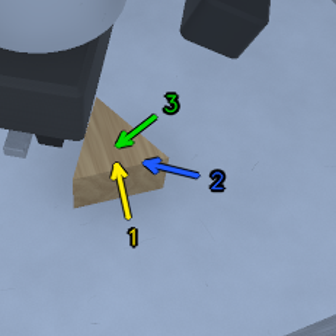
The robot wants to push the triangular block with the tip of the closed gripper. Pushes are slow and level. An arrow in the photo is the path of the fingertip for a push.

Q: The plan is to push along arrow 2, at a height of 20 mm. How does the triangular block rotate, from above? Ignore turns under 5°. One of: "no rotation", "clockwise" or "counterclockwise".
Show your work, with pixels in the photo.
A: The push goes from (197, 175) to (145, 163).
In the photo, it goes mostly left.
The center of mass is at (111, 159). Projected to the push's height, it's at (111, 154).
The push's line passes through the center of mass.
Pushing left, through the center of mass, slides it with almost no turn.
Answer: no rotation
